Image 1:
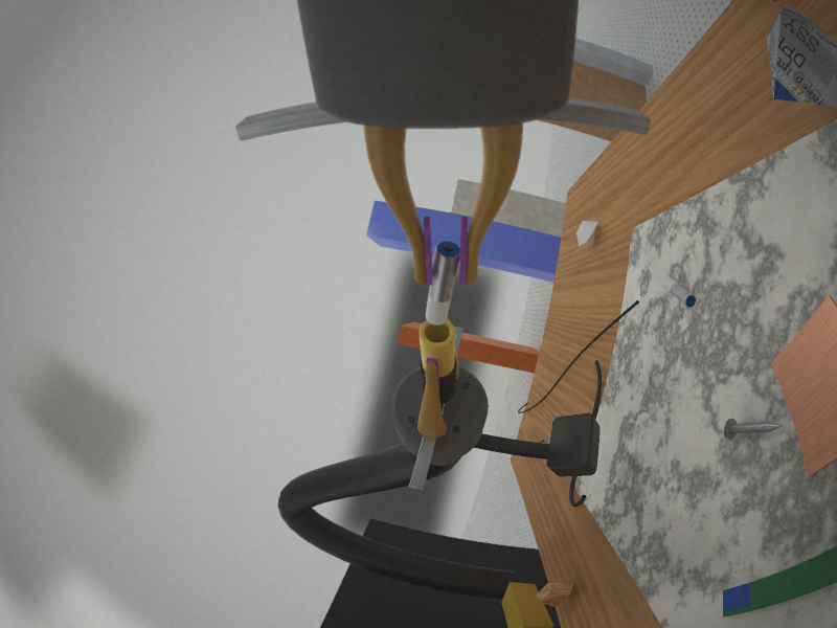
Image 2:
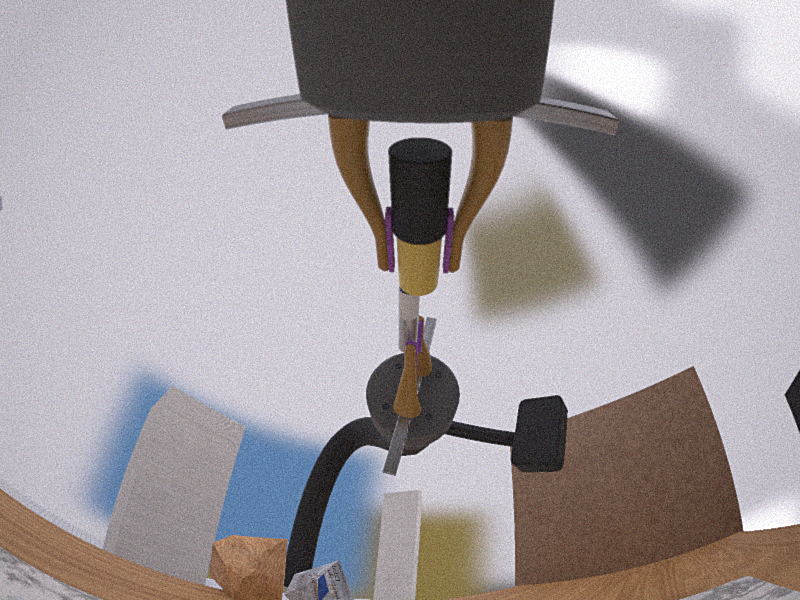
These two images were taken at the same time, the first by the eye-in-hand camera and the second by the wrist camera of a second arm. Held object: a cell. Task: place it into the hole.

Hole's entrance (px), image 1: (437, 331)
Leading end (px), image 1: (436, 317)
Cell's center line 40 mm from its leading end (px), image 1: (447, 256)
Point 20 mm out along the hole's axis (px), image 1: (436, 305)
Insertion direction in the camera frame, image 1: [0.06, 0.61, 0.79]
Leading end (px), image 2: (409, 287)
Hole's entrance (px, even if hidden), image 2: (418, 281)
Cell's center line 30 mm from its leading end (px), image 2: (408, 329)
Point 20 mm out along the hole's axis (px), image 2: (417, 308)
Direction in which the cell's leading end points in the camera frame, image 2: [0.01, -0.71, -0.70]
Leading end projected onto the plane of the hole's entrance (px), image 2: (409, 278)
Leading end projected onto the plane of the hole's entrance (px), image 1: (436, 324)
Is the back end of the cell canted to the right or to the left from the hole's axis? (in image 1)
Right
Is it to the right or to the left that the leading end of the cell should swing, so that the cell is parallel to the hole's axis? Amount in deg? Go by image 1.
Right, 8°
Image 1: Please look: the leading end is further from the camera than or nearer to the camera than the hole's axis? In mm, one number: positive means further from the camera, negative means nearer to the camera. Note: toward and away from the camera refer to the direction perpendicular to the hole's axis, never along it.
4
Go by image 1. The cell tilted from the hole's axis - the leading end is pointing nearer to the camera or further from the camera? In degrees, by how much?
0°
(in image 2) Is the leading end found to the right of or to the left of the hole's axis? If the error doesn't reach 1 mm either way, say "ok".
Left
